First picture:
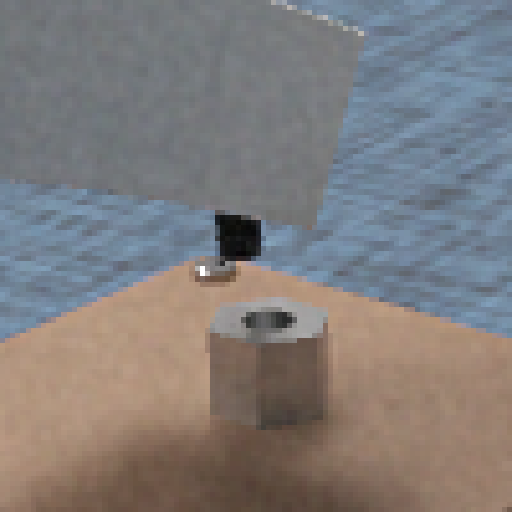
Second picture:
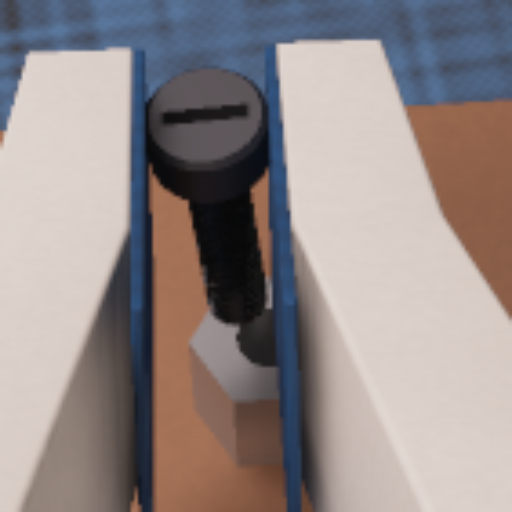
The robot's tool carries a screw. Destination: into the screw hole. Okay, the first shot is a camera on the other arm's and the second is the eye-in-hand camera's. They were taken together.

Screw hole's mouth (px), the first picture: [268, 320]
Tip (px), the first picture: [241, 254]
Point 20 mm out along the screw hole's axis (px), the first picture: [262, 91]
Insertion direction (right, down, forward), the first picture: [-0.01, 0.89, 0.45]
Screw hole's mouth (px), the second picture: [271, 337]
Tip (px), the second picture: [238, 301]
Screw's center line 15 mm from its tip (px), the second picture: [214, 165]
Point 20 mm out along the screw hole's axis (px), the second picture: [262, 151]
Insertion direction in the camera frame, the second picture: [0.02, 0.71, 0.70]
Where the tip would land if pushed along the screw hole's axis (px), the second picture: [241, 351]
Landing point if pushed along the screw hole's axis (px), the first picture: [243, 318]
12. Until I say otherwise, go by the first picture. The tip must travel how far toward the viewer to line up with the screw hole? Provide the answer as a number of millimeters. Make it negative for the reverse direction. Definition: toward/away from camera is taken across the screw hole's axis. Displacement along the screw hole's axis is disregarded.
0.6
